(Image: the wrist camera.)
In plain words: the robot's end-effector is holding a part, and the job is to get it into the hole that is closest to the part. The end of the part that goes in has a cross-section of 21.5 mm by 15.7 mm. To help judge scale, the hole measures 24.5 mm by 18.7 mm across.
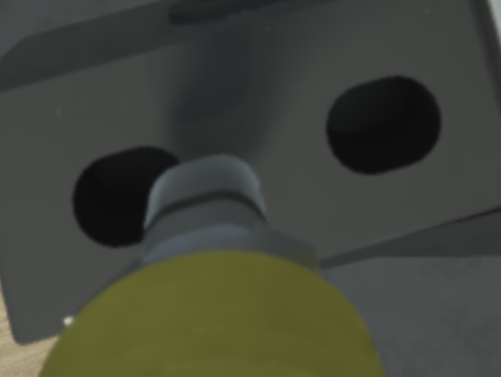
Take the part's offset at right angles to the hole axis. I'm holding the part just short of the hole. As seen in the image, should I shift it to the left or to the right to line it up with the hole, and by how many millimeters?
To the left, 14.5 mm
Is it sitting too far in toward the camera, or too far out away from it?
Too far in toward the camera
